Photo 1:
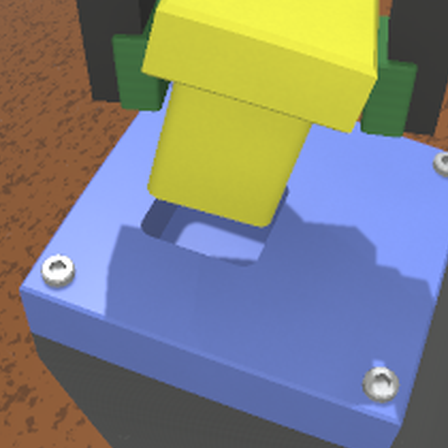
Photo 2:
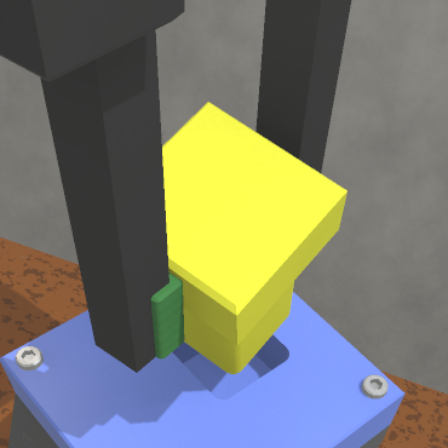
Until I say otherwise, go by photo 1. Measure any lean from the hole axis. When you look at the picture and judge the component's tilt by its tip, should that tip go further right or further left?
The tip should go further right.
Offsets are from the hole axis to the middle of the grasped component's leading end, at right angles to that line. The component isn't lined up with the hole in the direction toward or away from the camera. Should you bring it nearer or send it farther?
Farther
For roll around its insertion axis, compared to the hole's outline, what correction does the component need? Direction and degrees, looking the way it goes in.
Clockwise 12°
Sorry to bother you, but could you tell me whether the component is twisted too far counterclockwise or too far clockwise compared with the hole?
Counterclockwise
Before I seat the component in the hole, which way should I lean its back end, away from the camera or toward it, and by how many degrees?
Toward the camera, by 4 degrees.
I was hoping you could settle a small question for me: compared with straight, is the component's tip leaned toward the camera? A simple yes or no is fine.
Yes
